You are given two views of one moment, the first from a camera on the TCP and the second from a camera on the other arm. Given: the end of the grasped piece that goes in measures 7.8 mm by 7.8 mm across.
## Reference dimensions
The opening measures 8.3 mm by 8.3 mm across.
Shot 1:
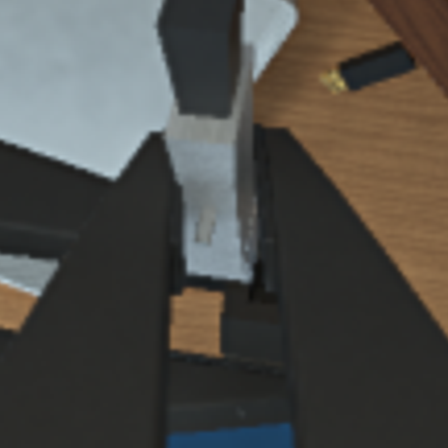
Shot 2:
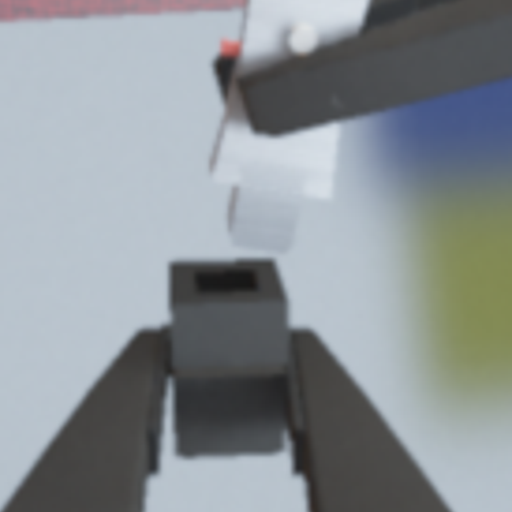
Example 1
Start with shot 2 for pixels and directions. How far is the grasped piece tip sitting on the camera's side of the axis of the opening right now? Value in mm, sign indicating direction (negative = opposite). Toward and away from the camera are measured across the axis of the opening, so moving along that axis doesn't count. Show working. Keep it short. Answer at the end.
Shot 2: tip at (256, 240), opening at (225, 279)
Shot 1: tip at (227, 257), opening at (280, 280)
Let g be the gap along the axis, d the offset away from shot 2's camera, and s the offset to the right in shot 2
s ≈ 4.1 mm
In shot 2 it looks 4.9 mm out along the axis: 0.92 g + 0.38 d - 0.01 s = 4.9
In shot 1 it looks -7.4 mm across the axis (right is positive): 0.99 d - 0.17 s = -7.4
Solving: g = 8.2 mm, d = -6.8 mm
Answer: 6.8
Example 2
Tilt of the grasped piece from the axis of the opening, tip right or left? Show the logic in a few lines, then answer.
Tip at (256, 240)
20 mm back along its center line: (286, 86)
If it were straight, that would be at (257, 84)
The difference has a component of 28.9 px right
At about 8.36 px/mm, that's 28.9 / 8.36 = 3.5 mm
Its rear end leans asin(3.5 / 20) = 10° that way, so its tip points left
Answer: Left
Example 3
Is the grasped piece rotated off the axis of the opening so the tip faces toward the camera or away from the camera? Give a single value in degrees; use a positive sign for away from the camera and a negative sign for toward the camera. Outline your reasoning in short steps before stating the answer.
If it were straight, the grasped piece would be seen about 70° from end-on
It's seen about 70° from end-on
Its rear end leans 70 - 70 = 0°
Answer: 0
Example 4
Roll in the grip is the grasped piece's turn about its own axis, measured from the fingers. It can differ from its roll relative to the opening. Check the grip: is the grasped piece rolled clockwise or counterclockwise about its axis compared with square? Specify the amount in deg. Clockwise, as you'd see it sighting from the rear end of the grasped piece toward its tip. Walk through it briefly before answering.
Across its tip, its midline runs from (231, 237) to (281, 244)
Square in the fingers, that would run from (232, 239) to (280, 242)
So it's rolled about 12° clockwise
Answer: Clockwise, 12°
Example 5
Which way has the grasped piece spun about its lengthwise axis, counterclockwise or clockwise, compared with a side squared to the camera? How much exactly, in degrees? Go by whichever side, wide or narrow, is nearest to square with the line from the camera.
Hard to tell from this view: somewhere between 10° clockwise and 19° counterclockwise. I'd look again from closer, or from another side.
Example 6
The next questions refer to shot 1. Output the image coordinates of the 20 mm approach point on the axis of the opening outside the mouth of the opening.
(283, 188)
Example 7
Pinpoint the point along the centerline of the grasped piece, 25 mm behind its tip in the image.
(217, 157)
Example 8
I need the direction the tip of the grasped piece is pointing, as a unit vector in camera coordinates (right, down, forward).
[0.05, 0.66, 0.75]
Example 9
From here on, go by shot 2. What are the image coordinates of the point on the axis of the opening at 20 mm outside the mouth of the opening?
(225, 136)
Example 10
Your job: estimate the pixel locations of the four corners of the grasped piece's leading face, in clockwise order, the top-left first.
(230, 228), (279, 235), (284, 253), (232, 246)
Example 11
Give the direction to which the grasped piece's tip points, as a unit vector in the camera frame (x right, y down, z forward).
[-0.17, 0.93, 0.34]
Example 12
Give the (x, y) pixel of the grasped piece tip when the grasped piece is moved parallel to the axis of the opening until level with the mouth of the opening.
(256, 300)
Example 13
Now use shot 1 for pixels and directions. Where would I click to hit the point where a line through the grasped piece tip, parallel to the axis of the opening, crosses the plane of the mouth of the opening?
(228, 293)
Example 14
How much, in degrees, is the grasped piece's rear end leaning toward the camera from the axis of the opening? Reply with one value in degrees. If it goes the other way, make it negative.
10
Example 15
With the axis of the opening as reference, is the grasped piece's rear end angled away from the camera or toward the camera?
Toward
